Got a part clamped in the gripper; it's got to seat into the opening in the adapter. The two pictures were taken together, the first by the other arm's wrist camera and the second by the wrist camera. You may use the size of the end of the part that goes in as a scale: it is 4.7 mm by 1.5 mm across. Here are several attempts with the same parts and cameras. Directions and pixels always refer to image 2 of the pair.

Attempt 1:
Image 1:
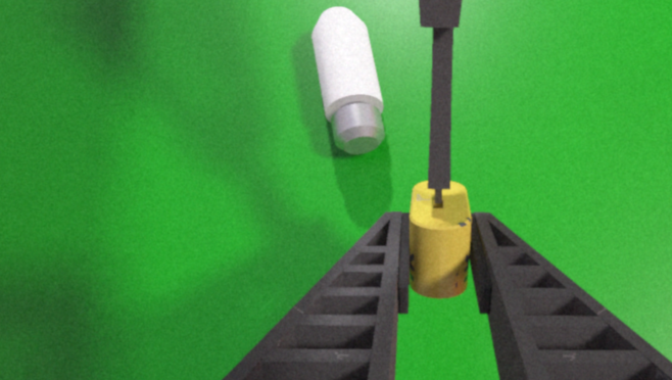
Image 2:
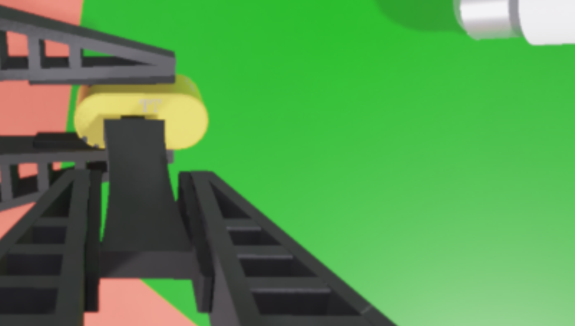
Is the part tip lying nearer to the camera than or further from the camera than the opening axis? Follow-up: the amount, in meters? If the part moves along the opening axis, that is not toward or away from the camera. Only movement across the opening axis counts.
0.000 m

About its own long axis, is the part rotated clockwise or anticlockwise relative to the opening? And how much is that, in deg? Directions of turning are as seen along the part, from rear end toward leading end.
0°

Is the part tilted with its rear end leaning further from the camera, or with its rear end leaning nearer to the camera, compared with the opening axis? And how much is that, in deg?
0°
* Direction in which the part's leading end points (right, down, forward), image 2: [-0.02, -0.44, 0.90]

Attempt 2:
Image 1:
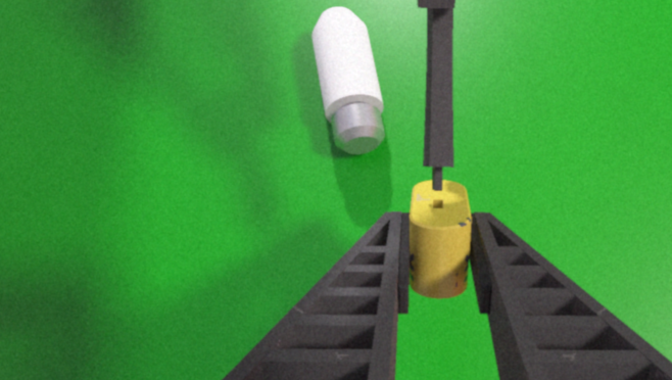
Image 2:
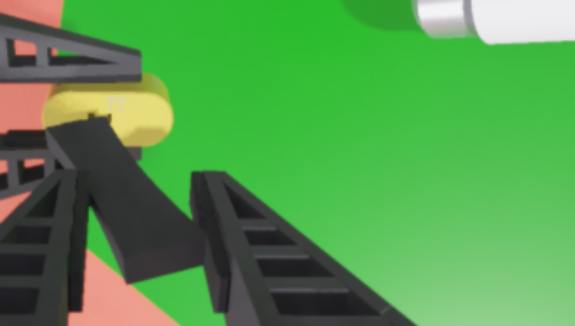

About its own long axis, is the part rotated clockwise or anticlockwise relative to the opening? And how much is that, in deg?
Anticlockwise, 6°

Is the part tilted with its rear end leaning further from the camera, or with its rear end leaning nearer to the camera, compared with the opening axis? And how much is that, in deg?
Nearer, 2°
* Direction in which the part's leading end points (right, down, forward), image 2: [-0.30, -0.42, 0.86]

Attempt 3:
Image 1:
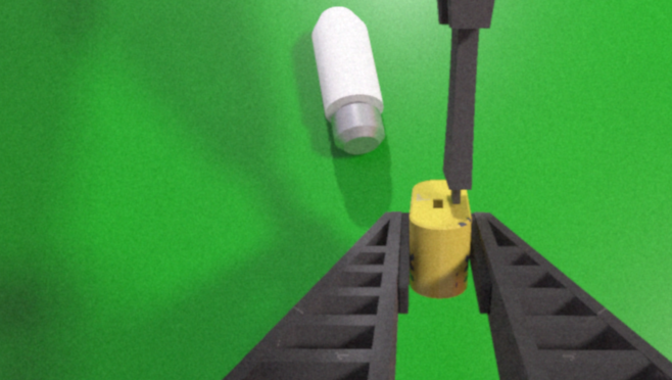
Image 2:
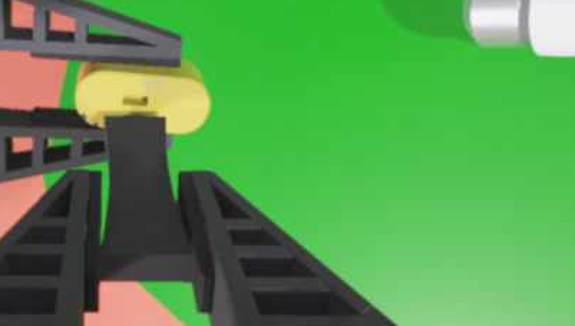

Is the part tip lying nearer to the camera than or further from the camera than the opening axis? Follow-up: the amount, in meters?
Further, 0.004 m

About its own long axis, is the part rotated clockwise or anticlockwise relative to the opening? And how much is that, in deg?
Anticlockwise, 5°

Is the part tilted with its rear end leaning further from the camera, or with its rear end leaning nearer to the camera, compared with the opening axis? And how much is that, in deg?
Further, 1°
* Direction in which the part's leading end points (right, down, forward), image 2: [-0.01, -0.46, 0.89]

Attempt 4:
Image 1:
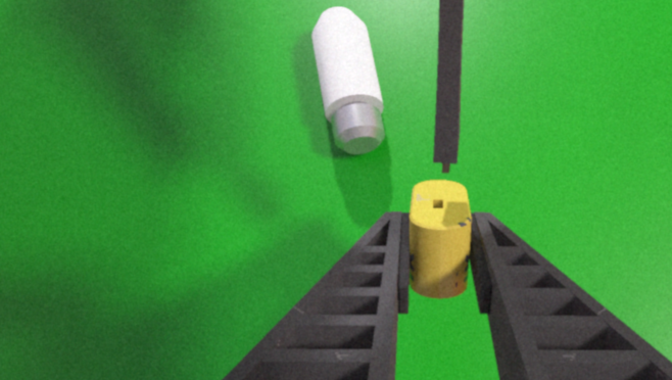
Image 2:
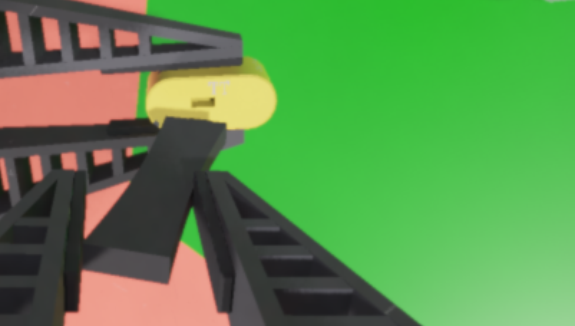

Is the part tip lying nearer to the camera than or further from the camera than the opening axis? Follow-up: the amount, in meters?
Further, 0.001 m

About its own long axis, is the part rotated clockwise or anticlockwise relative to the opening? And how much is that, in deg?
Clockwise, 4°
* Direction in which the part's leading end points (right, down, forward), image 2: [0.27, -0.44, 0.86]
